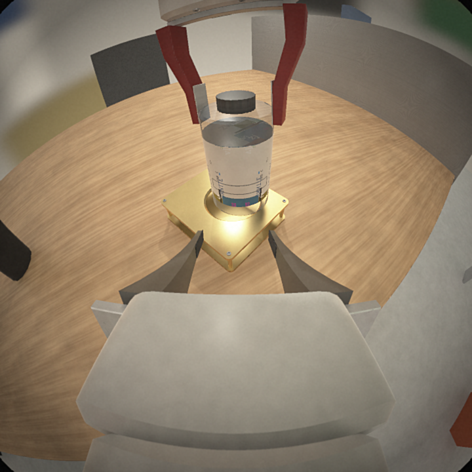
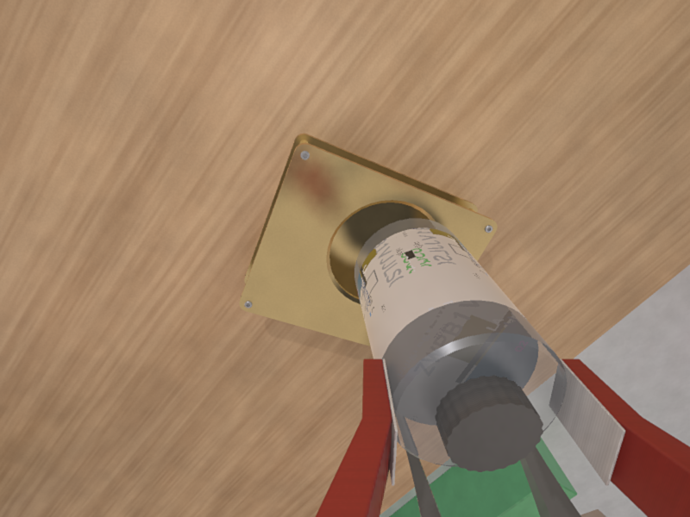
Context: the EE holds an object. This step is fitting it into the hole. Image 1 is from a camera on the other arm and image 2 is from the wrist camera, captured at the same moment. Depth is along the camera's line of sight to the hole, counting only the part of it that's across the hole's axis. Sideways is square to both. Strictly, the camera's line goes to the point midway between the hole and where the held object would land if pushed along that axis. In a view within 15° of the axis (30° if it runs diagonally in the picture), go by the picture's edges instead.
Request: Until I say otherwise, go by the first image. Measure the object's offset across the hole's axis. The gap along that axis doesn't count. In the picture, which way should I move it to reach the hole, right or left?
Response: left
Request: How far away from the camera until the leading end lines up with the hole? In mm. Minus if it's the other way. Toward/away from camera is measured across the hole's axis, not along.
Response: 6.5
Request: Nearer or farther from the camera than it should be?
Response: nearer
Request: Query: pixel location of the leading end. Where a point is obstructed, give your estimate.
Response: (240, 196)
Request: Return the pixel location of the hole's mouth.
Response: (232, 198)
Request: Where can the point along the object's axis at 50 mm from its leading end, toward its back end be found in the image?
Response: (239, 159)
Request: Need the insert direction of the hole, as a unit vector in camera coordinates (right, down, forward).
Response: [0.04, 0.56, 0.83]
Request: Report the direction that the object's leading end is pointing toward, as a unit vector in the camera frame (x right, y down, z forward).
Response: [0.05, 0.56, 0.82]
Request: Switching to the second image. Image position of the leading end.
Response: (408, 268)
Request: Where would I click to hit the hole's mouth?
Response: (385, 257)
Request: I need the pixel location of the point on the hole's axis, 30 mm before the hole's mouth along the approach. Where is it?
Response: (397, 282)
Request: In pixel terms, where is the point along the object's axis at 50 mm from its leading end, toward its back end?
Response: (434, 319)
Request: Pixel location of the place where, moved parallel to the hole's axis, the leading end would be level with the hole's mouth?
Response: (404, 260)
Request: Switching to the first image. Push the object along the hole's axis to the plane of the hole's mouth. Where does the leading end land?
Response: (240, 202)
